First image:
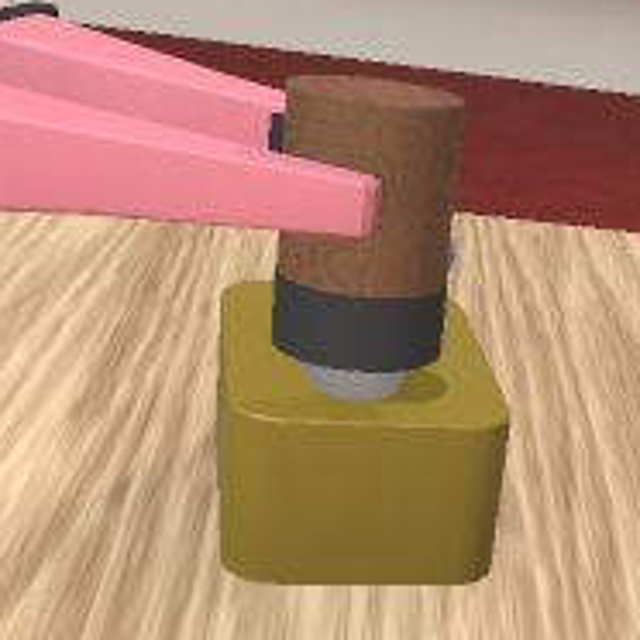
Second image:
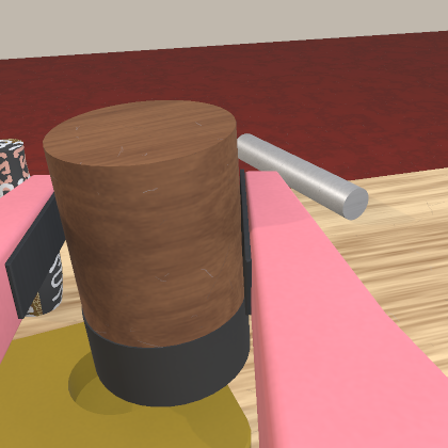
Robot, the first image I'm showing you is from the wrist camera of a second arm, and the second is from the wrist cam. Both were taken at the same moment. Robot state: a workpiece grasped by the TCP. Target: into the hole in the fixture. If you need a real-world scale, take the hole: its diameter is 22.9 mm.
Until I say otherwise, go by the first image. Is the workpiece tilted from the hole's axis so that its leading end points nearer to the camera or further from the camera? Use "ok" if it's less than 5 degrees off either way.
ok
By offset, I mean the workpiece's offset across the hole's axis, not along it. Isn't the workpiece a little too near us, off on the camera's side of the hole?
Yes
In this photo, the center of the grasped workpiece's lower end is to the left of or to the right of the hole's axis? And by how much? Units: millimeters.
7.0 mm left
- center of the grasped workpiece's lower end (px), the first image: [353, 385]
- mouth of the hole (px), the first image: [390, 381]
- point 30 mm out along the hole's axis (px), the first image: [404, 238]
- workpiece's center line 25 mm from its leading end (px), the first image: [363, 259]
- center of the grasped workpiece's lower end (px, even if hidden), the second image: [177, 375]
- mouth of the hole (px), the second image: [120, 374]
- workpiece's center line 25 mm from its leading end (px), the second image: [163, 279]
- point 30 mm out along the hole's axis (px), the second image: [104, 261]
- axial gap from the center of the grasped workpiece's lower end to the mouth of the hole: 3.3 mm
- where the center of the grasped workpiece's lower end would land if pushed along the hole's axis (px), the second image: [178, 386]
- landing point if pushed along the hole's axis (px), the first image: [352, 400]
